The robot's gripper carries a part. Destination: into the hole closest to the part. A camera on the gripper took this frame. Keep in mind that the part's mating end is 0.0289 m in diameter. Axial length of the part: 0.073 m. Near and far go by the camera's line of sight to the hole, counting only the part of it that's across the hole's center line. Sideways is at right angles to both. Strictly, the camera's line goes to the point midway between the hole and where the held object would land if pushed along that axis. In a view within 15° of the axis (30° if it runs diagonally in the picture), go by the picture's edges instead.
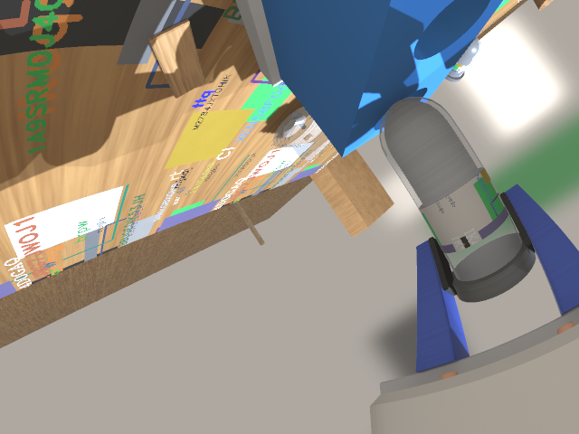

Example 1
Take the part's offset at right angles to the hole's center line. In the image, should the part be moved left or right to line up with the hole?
Right
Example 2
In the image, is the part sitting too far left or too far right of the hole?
Left
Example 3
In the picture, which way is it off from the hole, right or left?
left
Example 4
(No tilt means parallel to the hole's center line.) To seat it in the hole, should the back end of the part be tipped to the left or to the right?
right
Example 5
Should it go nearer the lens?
No
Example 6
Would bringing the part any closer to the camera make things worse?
Yes
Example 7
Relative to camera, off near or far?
Near
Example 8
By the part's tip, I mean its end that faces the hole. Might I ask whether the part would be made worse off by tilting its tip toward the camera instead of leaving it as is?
No
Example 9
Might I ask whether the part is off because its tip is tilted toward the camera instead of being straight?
No
